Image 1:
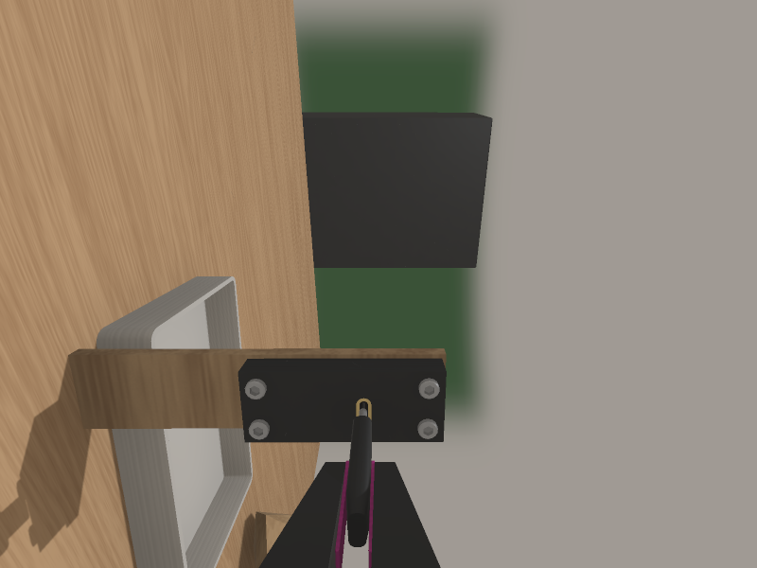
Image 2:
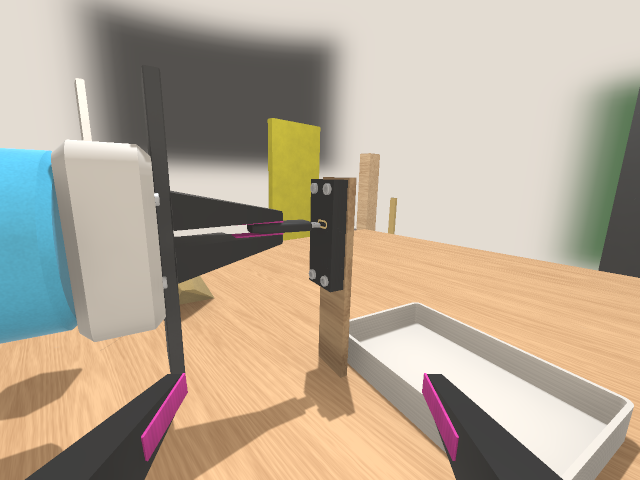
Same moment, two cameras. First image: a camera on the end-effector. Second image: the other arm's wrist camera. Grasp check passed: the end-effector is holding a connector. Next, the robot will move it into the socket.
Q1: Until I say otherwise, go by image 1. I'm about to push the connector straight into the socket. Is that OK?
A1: Yes. It's lined up and straight, so slide it straight in.
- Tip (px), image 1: [363, 419]
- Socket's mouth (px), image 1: [363, 412]
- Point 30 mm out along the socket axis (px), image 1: [359, 480]
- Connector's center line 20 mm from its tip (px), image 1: [360, 463]
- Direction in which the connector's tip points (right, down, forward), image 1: [-0.01, -0.25, 0.97]
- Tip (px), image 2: [317, 224]
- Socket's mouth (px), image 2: [322, 224]
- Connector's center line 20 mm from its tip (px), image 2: [286, 226]
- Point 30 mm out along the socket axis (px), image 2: [275, 227]
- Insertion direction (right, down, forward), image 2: [0.86, -0.08, 0.51]
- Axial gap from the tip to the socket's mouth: 4 mm
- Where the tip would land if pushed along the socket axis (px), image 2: [322, 224]
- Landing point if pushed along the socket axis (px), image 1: [363, 413]
